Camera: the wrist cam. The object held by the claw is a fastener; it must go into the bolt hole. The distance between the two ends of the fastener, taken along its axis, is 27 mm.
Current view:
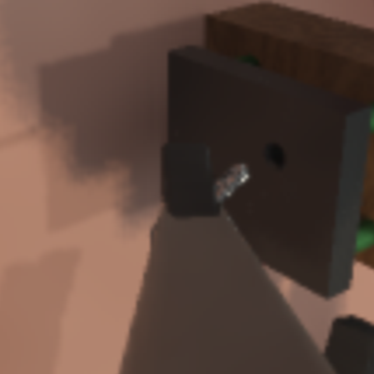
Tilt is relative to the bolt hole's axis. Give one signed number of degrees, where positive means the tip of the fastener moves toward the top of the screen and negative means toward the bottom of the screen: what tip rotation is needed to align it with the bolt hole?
-13
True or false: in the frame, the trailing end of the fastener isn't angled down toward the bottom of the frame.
False
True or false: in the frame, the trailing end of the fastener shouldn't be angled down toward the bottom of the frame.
True
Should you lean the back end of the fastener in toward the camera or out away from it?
away
